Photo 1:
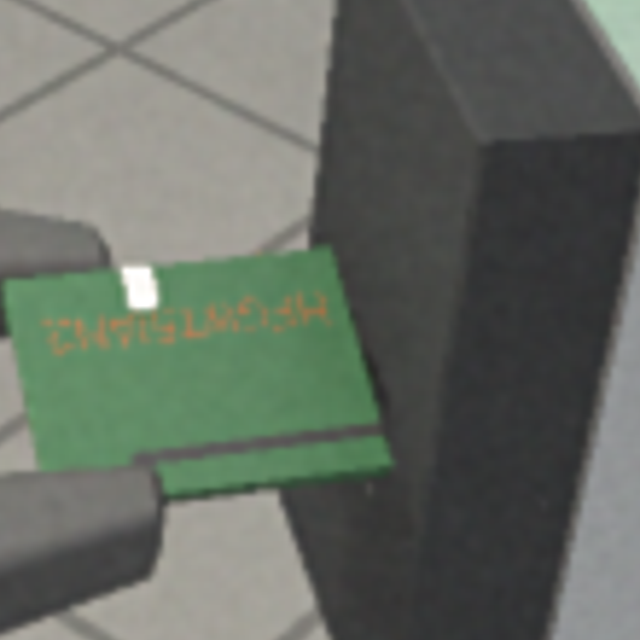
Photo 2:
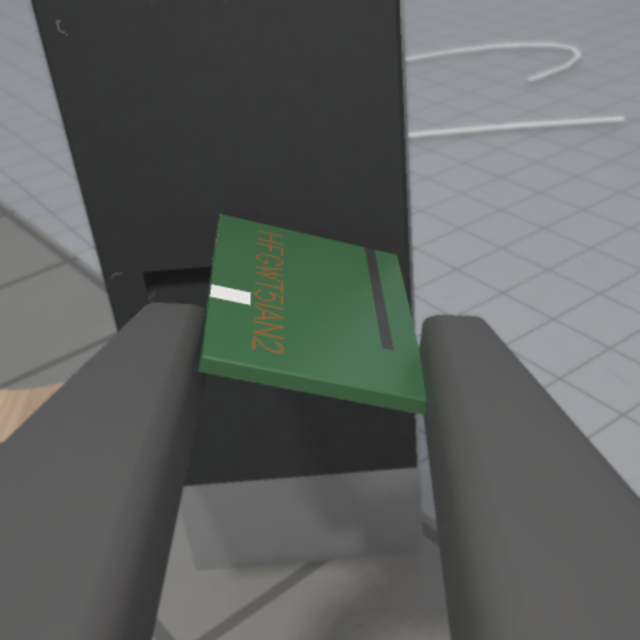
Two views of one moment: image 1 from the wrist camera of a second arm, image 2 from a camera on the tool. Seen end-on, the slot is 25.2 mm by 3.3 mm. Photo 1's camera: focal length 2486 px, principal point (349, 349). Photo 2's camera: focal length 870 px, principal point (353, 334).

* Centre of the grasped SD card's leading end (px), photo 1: (359, 358)
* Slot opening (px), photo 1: (353, 333)
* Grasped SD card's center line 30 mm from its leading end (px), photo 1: (46, 395)
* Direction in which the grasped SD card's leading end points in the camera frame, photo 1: [0.95, -0.11, 0.29]
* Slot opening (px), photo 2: (235, 274)
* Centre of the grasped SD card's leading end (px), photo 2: (308, 241)
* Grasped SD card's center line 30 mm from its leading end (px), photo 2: (316, 375)
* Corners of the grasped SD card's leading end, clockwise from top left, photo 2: (220, 213), (396, 254), (391, 267), (216, 227)
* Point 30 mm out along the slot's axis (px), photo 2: (215, 409)
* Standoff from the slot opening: 3 mm
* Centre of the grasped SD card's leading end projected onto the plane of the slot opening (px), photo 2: (308, 231)
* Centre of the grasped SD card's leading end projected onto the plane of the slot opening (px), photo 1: (390, 356)

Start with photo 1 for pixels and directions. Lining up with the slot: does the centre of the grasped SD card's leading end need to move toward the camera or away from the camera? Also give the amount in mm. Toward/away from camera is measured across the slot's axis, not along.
Away, 12 mm

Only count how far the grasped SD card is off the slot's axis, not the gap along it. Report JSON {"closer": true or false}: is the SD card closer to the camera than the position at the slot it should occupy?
{"closer": true}

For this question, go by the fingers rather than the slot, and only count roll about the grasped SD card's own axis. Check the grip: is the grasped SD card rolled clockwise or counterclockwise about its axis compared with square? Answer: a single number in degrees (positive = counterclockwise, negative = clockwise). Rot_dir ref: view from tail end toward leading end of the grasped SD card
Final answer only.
-13

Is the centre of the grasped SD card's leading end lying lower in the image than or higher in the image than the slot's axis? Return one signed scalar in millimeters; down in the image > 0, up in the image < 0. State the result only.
3

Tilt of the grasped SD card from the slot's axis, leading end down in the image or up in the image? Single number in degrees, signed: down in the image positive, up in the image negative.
-1

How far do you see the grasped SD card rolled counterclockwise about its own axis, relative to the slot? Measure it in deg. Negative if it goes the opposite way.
-20

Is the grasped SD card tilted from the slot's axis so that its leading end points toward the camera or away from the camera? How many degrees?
Away, 1°
